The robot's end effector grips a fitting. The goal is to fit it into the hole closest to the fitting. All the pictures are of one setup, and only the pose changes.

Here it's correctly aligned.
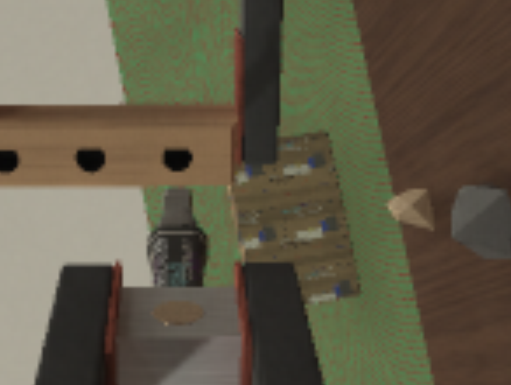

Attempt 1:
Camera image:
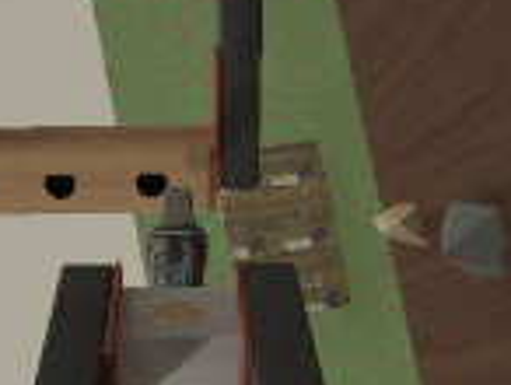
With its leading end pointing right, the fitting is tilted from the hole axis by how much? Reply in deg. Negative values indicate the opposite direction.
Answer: 1

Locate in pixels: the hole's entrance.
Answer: [151, 183]

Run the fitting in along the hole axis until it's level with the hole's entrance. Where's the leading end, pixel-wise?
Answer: [176, 180]

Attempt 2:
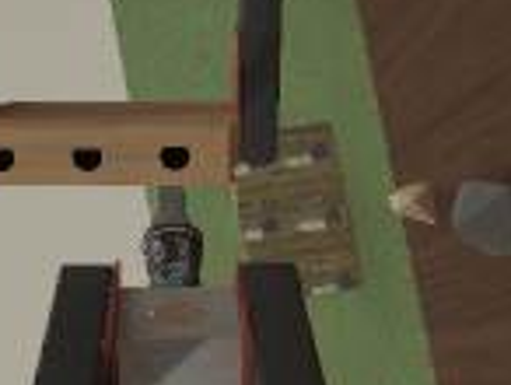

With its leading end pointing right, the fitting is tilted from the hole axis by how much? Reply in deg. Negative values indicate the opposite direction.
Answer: -1

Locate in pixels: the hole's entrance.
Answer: [174, 156]

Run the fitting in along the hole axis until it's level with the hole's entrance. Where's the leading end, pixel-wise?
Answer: [170, 158]

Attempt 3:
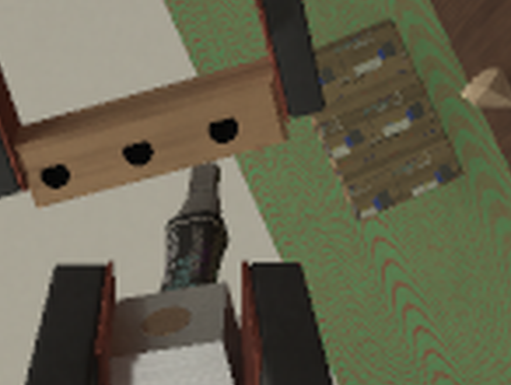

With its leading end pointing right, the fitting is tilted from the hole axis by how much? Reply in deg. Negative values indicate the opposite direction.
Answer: 6

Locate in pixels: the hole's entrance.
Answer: [223, 129]

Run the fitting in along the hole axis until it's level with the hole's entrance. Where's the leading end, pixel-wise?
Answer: [202, 133]

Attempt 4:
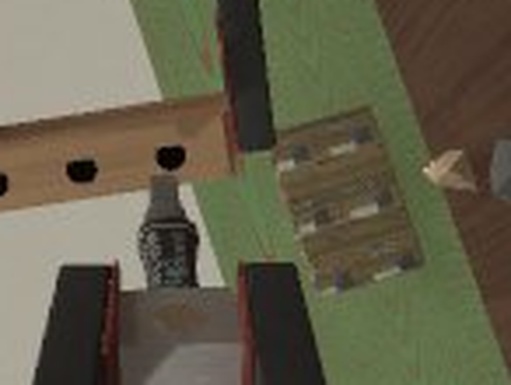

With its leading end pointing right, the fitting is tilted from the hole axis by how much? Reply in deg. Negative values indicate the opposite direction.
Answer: -3

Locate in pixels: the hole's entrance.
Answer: [170, 155]

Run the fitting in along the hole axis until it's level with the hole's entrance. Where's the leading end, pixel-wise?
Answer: [163, 159]

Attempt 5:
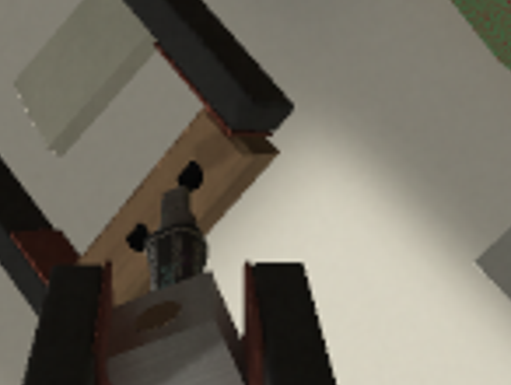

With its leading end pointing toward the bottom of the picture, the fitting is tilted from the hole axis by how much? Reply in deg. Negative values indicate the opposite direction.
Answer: -20

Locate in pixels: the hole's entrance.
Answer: [189, 176]

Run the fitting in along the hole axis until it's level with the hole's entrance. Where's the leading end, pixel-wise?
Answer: [201, 189]

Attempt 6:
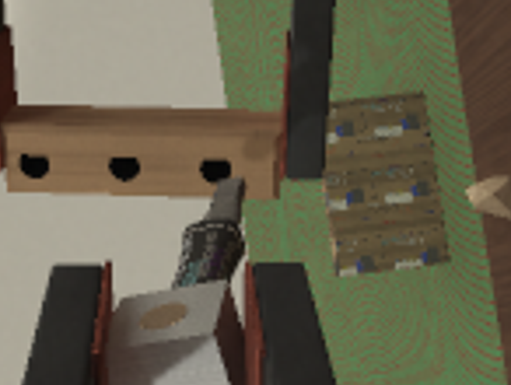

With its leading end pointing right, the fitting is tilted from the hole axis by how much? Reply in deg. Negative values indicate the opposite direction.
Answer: 4

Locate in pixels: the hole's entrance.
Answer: [215, 169]

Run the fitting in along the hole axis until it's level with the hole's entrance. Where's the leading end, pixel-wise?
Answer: [234, 168]

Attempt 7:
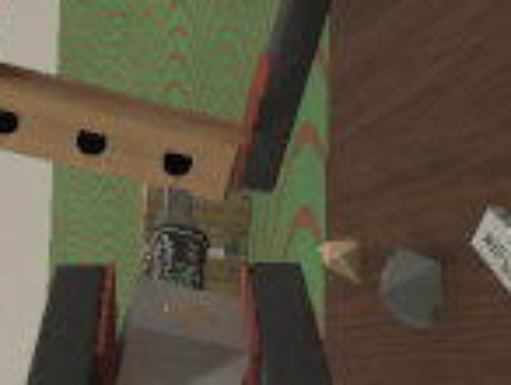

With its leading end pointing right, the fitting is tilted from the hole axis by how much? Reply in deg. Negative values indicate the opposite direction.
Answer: 0

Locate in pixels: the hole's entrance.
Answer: [177, 162]

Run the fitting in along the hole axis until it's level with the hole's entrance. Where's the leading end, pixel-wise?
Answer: [177, 161]
